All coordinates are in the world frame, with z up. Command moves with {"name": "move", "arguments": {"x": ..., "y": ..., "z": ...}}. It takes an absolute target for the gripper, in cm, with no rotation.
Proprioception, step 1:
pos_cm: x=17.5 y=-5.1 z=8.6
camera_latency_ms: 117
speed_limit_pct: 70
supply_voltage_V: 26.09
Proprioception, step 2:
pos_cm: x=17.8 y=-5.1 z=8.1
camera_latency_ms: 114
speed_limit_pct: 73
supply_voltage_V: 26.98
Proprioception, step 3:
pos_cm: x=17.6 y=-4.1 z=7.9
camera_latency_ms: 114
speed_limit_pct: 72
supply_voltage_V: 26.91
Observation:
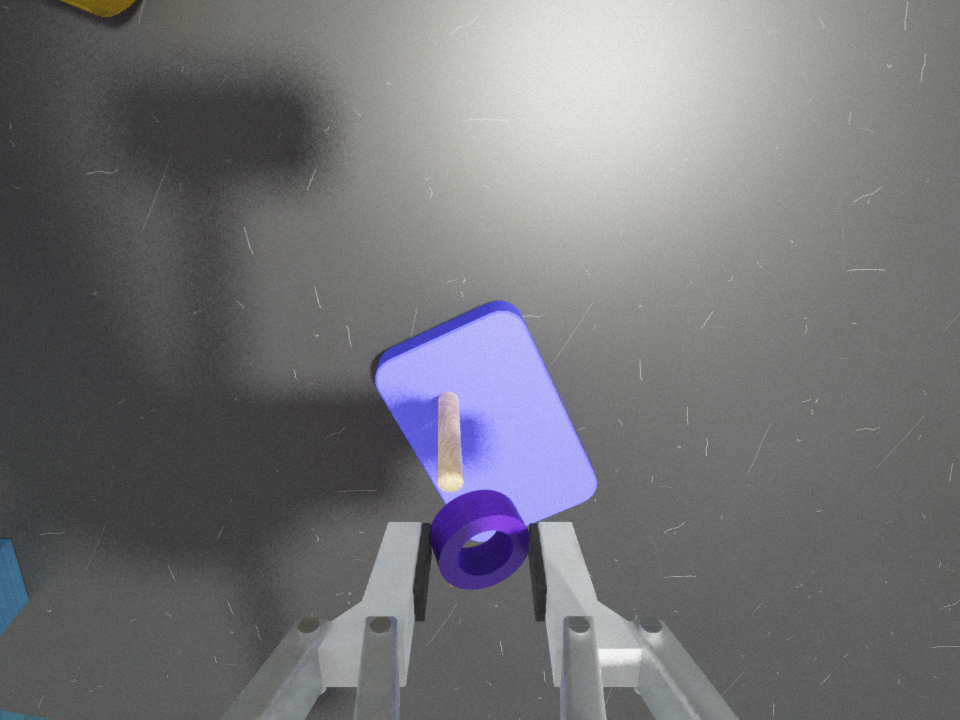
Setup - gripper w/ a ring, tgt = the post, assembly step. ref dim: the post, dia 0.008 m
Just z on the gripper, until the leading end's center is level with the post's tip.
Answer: {"name": "move", "arguments": {"x": 17.6, "y": -4.1, "z": 5.7}}
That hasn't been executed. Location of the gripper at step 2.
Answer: x=17.8 y=-5.1 z=8.1
